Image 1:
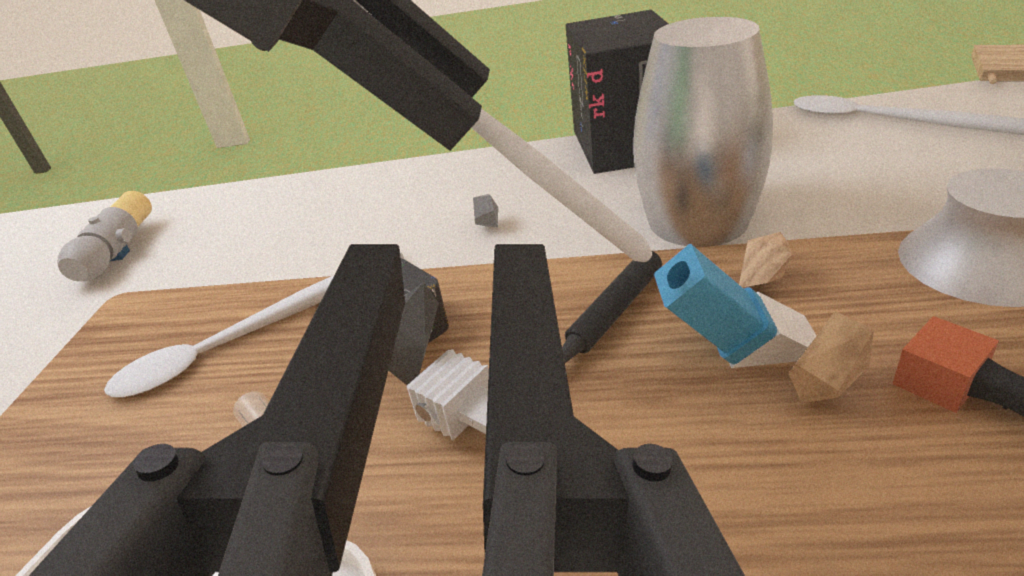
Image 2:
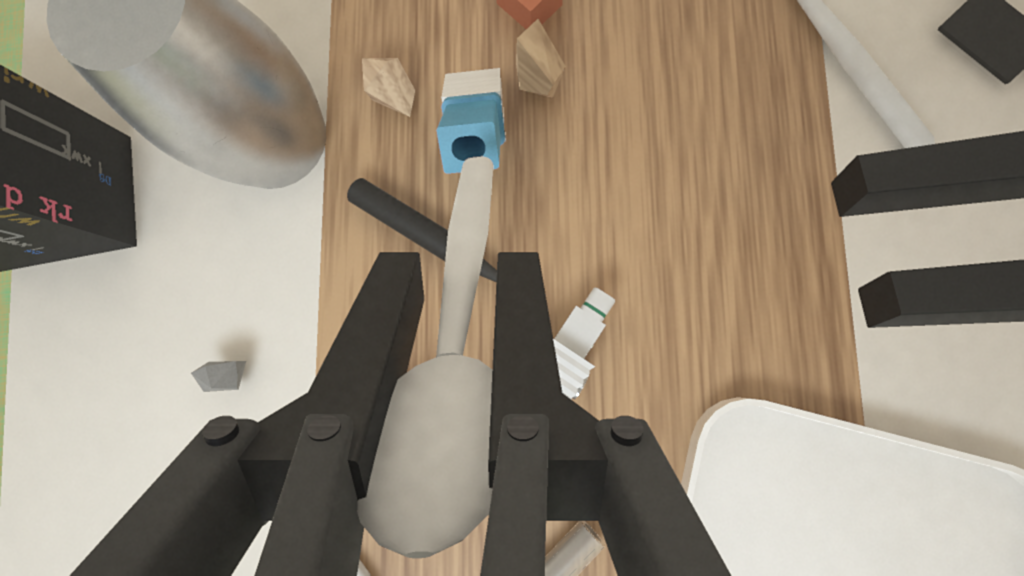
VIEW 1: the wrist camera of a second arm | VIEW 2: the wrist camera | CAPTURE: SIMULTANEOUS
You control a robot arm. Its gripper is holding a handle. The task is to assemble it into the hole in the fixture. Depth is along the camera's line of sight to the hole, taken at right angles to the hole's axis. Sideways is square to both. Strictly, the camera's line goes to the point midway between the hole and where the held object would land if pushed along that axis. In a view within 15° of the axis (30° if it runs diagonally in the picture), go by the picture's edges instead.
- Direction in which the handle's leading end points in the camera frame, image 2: [0.00, -0.54, 0.84]
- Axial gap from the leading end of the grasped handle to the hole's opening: 19.3 mm
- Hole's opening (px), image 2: (468, 148)
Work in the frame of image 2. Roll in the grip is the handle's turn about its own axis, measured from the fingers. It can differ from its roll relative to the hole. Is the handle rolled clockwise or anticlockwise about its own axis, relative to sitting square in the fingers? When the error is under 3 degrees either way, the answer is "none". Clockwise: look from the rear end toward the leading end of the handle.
Anticlockwise
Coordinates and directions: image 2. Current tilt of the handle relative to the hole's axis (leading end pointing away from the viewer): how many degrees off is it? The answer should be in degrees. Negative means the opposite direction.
0.0
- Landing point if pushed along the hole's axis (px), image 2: (480, 147)
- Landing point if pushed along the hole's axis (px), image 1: (680, 282)
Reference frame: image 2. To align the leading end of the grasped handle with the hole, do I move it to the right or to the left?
Left
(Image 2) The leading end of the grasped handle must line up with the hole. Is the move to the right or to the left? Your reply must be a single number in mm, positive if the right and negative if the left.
-4.9
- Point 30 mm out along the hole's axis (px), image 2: (462, 175)
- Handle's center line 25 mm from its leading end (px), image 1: (599, 216)
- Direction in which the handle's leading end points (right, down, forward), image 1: [0.76, 0.53, 0.39]
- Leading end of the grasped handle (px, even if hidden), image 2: (478, 163)
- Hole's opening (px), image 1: (678, 274)
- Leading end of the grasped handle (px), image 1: (646, 255)
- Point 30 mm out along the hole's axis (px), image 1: (624, 231)
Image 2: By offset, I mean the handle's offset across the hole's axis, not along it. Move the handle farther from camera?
Yes
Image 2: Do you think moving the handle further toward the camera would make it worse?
Yes
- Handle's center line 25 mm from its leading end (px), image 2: (474, 189)
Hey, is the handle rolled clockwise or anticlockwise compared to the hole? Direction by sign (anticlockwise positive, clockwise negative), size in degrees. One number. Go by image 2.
+1.2
